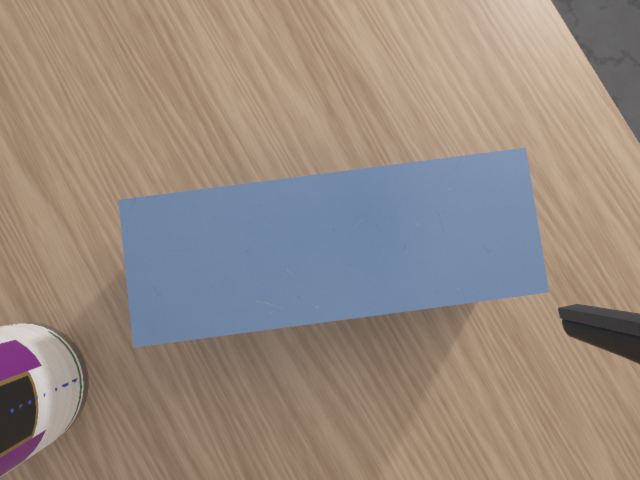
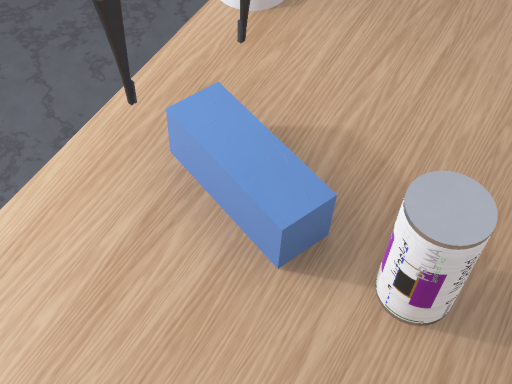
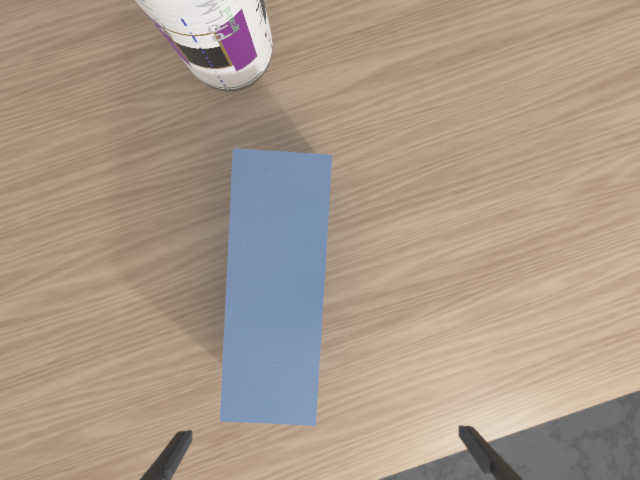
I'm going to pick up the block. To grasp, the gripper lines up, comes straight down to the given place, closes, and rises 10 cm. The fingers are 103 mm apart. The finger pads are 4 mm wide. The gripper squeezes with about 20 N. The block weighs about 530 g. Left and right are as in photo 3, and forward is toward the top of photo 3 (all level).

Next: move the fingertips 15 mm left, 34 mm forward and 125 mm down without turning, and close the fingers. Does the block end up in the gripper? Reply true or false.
true

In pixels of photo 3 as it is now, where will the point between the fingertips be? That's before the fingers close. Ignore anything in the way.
(298, 287)

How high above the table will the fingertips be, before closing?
14 mm

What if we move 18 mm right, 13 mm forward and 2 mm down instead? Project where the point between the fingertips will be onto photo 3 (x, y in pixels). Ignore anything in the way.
(370, 396)

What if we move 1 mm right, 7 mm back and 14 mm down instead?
(326, 429)

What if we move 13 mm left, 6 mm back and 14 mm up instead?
(291, 473)

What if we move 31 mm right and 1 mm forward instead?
(405, 429)

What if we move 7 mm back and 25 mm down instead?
(324, 416)

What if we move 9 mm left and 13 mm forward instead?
(303, 400)

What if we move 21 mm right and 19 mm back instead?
(379, 478)
